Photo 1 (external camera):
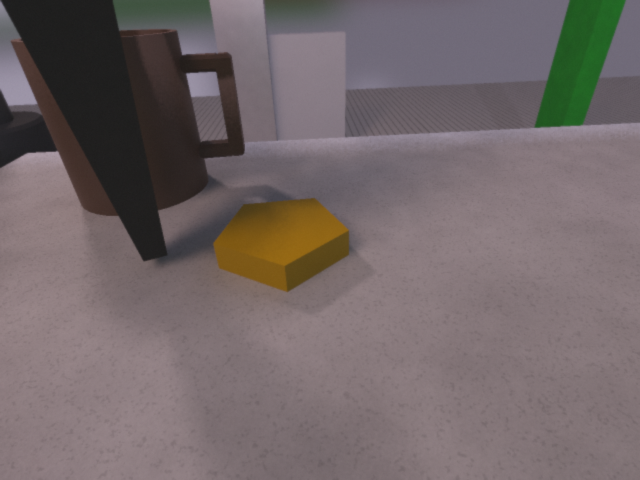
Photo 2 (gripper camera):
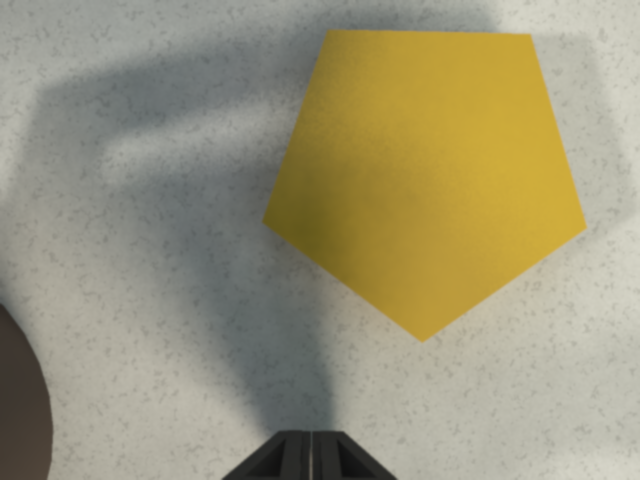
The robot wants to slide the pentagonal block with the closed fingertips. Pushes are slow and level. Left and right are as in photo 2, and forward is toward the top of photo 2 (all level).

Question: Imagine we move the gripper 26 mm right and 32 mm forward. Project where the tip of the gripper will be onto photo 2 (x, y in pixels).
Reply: [442, 297]

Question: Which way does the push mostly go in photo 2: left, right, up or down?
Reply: up

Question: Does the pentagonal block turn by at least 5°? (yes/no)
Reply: yes

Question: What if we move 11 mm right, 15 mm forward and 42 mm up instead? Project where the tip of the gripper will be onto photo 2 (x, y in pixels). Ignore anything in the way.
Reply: [393, 468]

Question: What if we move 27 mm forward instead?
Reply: [311, 323]
